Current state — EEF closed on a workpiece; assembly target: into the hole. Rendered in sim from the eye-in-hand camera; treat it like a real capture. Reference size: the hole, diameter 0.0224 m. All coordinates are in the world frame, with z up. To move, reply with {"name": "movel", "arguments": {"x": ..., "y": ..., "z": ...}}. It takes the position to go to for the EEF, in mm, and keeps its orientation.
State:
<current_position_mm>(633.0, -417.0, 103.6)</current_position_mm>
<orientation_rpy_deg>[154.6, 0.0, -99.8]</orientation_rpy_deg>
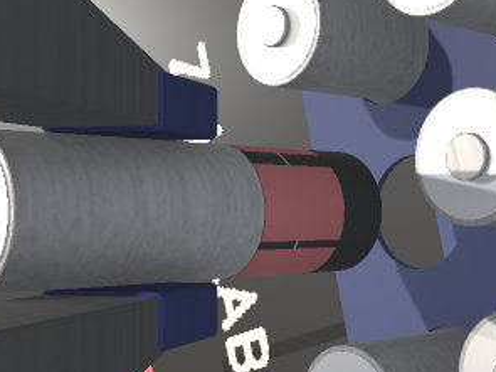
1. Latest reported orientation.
[154.6, 0.0, -99.8]
